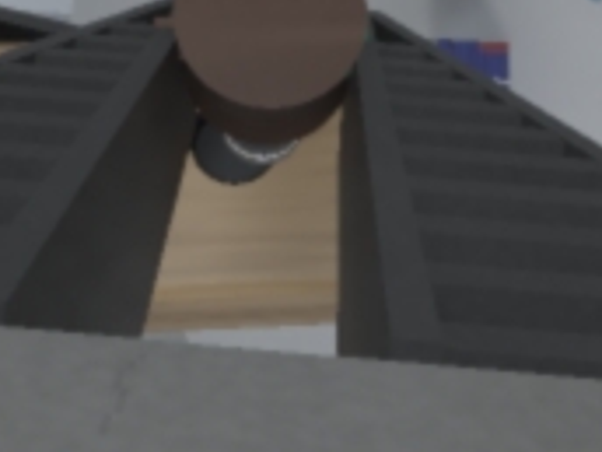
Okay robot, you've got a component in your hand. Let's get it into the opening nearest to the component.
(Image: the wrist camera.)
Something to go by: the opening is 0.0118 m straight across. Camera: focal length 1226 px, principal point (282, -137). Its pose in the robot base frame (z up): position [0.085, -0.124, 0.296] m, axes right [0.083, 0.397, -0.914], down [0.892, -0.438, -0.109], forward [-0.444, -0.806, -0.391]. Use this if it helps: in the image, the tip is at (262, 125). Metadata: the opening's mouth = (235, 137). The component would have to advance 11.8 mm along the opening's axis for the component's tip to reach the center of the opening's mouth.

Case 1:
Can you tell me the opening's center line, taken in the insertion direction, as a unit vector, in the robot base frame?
[0.00, -0.92, -0.39]

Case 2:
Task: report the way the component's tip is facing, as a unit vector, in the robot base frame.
[-0.03, -0.93, -0.37]

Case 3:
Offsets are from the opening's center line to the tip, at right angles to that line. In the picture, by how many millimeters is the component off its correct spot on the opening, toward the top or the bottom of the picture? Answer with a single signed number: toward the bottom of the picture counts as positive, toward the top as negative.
+1 mm

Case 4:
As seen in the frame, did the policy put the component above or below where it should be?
Below

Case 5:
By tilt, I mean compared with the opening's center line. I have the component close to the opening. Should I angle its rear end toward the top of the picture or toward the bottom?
Top

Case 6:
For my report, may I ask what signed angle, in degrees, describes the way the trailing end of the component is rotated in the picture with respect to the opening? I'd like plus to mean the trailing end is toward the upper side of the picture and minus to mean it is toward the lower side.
-2°

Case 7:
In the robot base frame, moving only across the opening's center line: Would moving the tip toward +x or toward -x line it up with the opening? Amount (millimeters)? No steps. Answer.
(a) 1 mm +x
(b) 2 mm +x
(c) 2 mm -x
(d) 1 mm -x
c

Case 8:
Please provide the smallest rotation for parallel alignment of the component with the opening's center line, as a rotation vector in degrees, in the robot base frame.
[1, -1, 2]

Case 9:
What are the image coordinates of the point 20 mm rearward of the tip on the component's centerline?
(265, 85)

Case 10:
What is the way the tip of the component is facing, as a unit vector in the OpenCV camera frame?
[-0.03, 0.42, 0.91]

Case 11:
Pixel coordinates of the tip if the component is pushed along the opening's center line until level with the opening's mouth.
(263, 147)
